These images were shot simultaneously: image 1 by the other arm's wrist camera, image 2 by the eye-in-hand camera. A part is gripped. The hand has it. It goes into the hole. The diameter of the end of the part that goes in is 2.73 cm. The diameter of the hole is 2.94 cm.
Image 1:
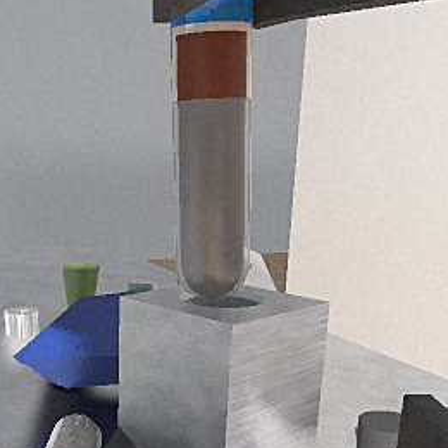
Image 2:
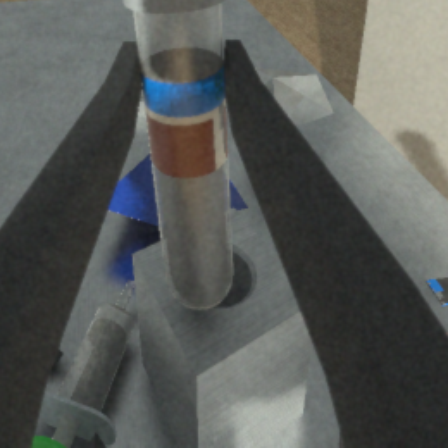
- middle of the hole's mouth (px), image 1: [221, 298]
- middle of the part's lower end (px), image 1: [212, 299]
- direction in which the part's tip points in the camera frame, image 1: [0.04, 0.95, 0.30]
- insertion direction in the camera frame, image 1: [-0.01, 0.95, 0.32]
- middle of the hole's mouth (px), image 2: [218, 272]
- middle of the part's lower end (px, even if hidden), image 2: [201, 293]
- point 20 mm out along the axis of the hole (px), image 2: [218, 238]
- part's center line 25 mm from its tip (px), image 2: [197, 247]
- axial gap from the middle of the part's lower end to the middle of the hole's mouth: 0.24 cm
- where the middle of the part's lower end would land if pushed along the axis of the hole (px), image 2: [201, 297]
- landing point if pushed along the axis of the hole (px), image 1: [212, 305]
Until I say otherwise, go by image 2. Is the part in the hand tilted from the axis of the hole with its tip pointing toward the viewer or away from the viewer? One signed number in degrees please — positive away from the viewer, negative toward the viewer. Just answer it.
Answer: -1
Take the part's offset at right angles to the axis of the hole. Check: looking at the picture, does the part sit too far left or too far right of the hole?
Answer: Too far left
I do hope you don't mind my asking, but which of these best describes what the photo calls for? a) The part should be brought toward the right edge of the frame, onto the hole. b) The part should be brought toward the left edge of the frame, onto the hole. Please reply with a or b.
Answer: a
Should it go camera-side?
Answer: No.
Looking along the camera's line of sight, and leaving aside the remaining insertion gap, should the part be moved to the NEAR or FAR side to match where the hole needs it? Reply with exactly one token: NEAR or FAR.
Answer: FAR
